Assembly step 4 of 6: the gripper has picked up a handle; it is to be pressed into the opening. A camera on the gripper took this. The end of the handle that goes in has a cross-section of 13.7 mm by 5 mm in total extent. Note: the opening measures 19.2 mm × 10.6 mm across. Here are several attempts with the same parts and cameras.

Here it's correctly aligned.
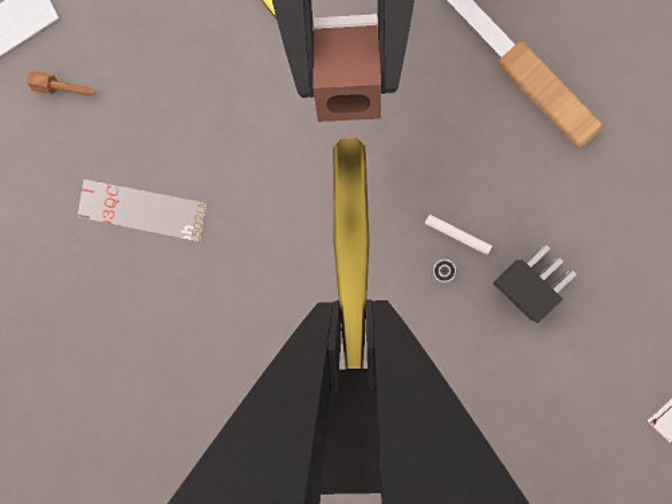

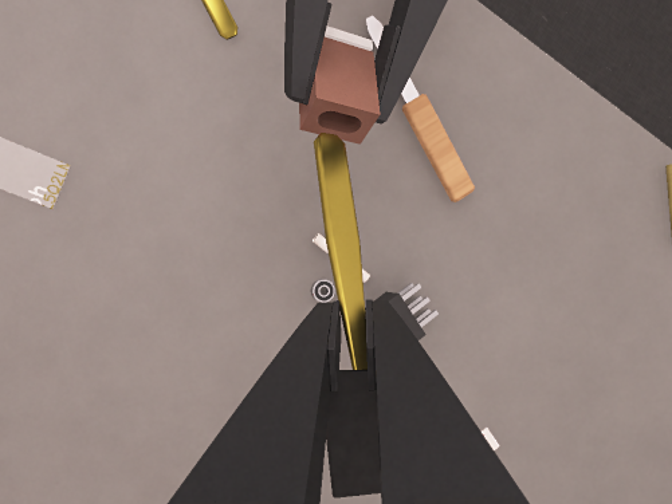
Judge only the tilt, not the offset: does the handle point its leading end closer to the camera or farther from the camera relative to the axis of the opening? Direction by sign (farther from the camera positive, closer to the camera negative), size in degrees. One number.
-2

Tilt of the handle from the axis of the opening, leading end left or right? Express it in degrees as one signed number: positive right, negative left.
-4

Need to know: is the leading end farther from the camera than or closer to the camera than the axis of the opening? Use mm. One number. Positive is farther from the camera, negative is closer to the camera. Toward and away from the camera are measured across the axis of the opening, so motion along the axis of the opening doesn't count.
-3

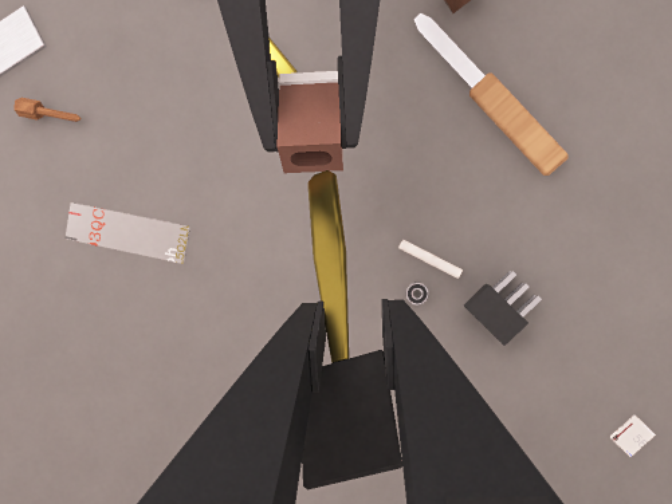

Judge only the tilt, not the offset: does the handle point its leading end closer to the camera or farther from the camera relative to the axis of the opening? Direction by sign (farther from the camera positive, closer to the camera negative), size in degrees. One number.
16

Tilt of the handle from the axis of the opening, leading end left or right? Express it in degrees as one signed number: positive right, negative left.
-3

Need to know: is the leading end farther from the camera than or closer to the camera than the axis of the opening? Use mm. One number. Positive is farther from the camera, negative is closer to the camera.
-3

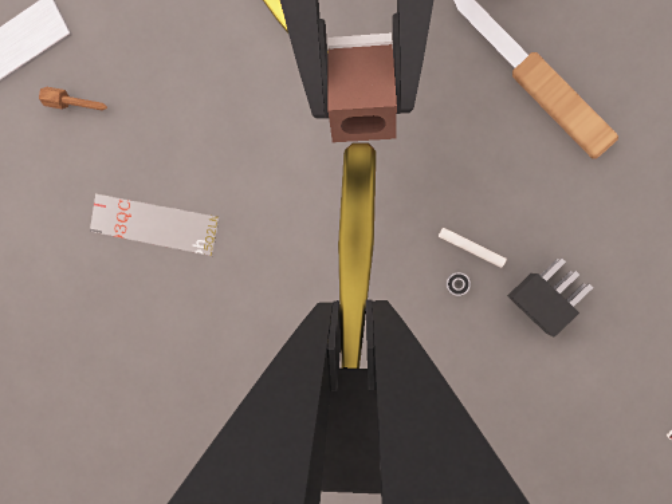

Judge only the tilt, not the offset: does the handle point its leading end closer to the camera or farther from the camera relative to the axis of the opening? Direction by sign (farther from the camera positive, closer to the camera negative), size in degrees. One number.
2

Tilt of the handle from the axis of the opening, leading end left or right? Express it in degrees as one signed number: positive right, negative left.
3

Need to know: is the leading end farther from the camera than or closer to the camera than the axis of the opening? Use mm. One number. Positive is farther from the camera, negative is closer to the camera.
0

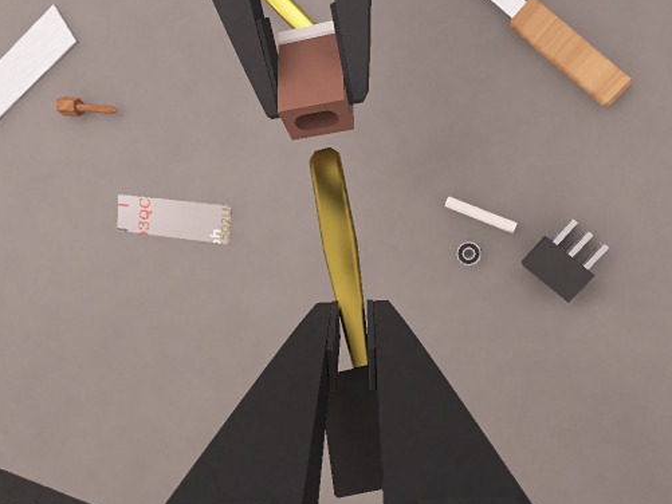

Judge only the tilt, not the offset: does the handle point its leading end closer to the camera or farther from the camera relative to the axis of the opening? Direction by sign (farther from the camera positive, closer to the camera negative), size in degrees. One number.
9

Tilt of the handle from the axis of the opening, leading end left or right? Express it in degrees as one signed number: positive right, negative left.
-6

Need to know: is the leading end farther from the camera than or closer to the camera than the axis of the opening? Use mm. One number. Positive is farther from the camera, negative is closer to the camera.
5

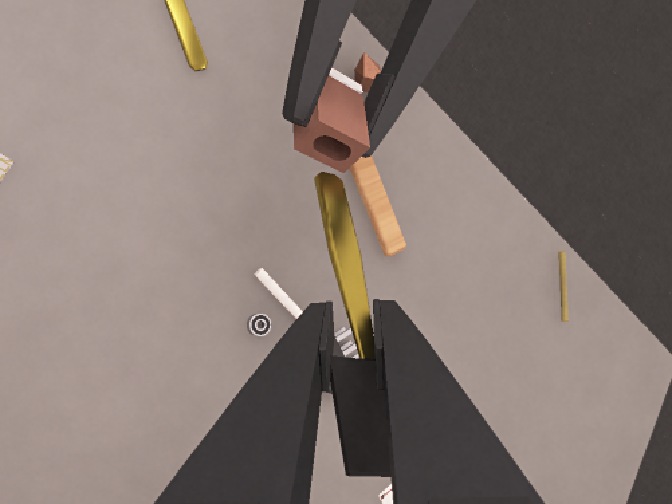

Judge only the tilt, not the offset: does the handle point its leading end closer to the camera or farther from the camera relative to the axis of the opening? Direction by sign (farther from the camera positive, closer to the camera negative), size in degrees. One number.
8

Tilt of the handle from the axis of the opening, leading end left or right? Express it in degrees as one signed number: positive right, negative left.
-5

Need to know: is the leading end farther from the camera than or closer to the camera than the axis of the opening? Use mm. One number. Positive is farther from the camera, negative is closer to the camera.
3
